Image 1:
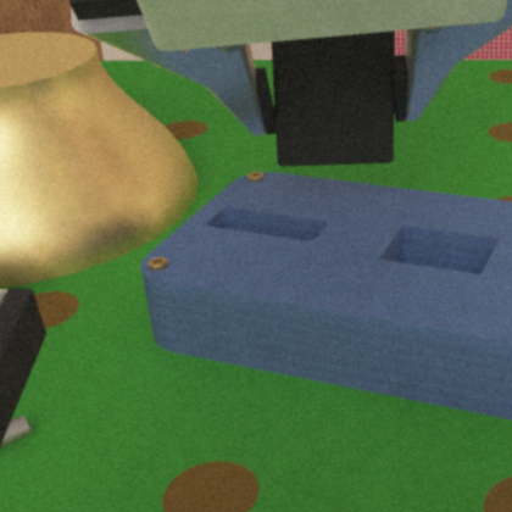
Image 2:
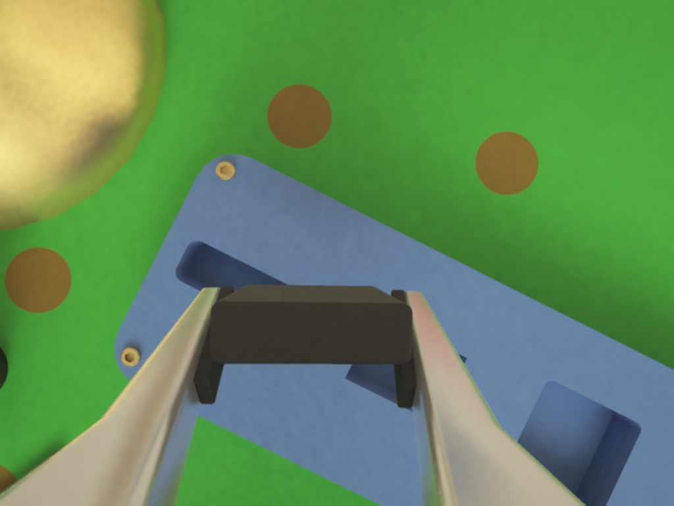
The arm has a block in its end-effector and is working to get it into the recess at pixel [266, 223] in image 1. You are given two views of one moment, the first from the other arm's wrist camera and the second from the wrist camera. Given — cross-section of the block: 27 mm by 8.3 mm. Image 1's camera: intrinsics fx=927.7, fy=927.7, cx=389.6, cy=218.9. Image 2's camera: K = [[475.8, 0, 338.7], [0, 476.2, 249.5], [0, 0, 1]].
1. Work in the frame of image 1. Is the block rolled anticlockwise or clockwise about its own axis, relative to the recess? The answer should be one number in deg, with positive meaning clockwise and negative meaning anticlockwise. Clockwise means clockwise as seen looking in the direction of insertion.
-25

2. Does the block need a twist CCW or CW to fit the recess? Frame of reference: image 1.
It needs a 25° twist CW.
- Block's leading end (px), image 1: (335, 158)
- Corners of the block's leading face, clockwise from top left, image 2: (244, 286), (375, 288), (375, 324), (244, 323)
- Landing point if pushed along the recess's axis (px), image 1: (339, 223)
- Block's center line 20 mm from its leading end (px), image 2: (311, 320)

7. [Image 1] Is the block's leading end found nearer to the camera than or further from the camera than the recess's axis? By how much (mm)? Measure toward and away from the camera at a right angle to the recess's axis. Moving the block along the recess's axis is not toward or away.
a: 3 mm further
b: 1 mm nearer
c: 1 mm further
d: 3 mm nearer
d

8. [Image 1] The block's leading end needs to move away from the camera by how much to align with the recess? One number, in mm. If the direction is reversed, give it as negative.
3
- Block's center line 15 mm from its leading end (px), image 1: (334, 98)
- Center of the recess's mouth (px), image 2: (237, 284)
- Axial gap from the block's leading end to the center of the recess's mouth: 17 mm
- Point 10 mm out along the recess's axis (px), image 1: (262, 186)

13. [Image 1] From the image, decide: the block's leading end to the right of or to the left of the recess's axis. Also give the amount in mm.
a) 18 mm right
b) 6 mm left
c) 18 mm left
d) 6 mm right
a

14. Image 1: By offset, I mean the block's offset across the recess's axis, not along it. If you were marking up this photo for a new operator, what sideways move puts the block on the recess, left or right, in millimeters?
Left, 18 mm
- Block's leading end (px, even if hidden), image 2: (310, 305)
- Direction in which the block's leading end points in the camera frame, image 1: [-0.01, 0.88, 0.47]

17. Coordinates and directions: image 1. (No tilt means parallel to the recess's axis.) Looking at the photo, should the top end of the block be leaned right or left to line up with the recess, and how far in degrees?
Left, 2°
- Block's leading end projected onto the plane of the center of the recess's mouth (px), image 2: (313, 298)

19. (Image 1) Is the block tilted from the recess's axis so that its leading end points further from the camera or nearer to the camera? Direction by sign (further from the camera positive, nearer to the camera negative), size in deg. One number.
1
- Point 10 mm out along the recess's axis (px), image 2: (229, 287)
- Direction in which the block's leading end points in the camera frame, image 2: [-0.07, 0.00, 1.00]
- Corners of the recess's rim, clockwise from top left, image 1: (203, 225), (224, 207), (329, 221), (312, 241)
